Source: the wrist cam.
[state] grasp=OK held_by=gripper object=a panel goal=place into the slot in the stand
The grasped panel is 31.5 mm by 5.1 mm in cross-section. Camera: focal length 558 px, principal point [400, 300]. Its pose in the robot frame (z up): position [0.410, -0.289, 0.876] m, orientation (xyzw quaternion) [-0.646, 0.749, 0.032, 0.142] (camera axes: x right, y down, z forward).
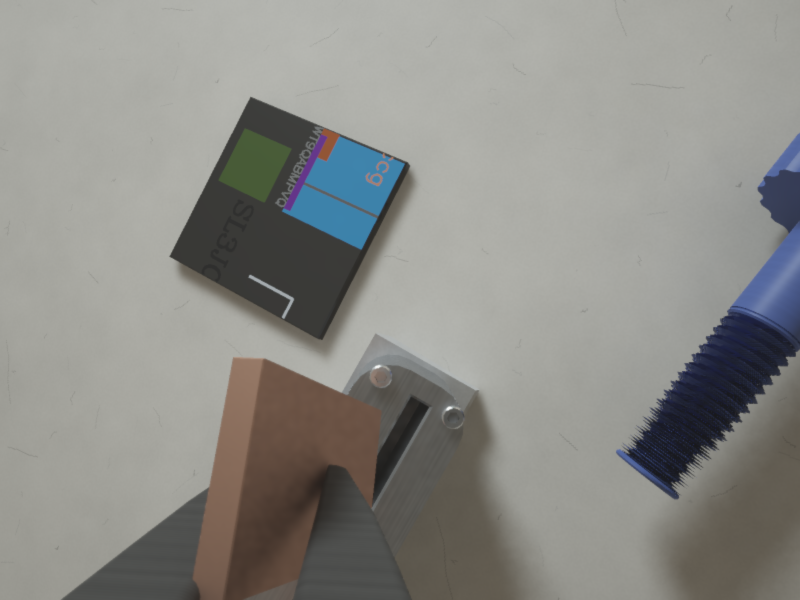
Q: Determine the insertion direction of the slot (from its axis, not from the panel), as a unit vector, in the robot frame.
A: [0.18, 0.23, -0.96]
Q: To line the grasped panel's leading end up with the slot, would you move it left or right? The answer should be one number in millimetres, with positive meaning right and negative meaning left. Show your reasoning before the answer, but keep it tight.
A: Tip at [364, 478], slot at [391, 452]
Gap along the axis ≈ 25.8 mm
Pushed straight in, it lands at [370, 447]
Its miss has a component of 21.5 px left
Scale that way ≈ 3.59 px/mm
Offset = 21.5 / 3.59 = 6.0 mm
So: 6.0
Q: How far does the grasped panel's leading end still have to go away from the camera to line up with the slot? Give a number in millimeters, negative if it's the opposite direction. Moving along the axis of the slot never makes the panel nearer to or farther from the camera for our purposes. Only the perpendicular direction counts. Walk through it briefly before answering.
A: Tip at [364, 478], slot at [391, 452]
Gap along the axis ≈ 25.8 mm
Pushed straight in, it lands at [370, 447]
Its miss has a component of 2.2 px towards the camera
Scale that way ≈ 3.58 px/mm
Offset = 2.2 / 3.58 = 0.6 mm
So: 0.6
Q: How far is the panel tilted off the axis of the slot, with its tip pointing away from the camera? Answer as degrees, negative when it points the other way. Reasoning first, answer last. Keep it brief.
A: Tip at [364, 478]
50 mm back along its center line: [263, 474]
If it were straight, that would be at [342, 593]
The difference has a component of 96.1 px towards the camera
At about 6.79 px/mm, that's 96.1 / 6.79 = 14.2 mm
Its back end leans asin(14.2 / 50) = 16° that way, so its tip points away from the camera
So: 16
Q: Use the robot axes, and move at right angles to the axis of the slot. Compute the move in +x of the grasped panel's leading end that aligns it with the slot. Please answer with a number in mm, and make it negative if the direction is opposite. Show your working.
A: Move right ≈ 6.0 mm, along [-0.24, -0.93, -0.27]
Move away from the camera ≈ 0.6 mm, along [-0.95, 0.28, -0.11]
x: 6.0 × -0.24 + 0.6 × -0.95 = -2.0 mm
So: -2.0
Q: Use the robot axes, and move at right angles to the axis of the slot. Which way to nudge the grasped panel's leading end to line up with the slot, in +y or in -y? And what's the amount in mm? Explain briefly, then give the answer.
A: Move right ≈ 6.0 mm, along [-0.24, -0.93, -0.27]
Move away from the camera ≈ 0.6 mm, along [-0.95, 0.28, -0.11]
y: 6.0 × -0.93 + 0.6 × 0.28 = -5.4 mm
So: -y, 5.4 mm
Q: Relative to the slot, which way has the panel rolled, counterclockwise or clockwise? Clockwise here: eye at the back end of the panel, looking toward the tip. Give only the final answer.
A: counterclockwise
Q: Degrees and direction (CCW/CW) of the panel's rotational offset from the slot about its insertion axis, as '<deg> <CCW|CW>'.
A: 27 CCW
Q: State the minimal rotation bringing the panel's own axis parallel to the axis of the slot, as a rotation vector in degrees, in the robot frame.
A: [12, -20, -3]
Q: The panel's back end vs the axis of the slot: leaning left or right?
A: left
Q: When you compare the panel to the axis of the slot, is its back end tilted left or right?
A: left
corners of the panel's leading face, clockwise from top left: [361, 409], [381, 410], [367, 553], [346, 550]
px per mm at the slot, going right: 3.6
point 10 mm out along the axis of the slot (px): [390, 463]
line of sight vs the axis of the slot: 16°
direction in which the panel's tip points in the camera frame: [0.25, 0.31, 0.92]
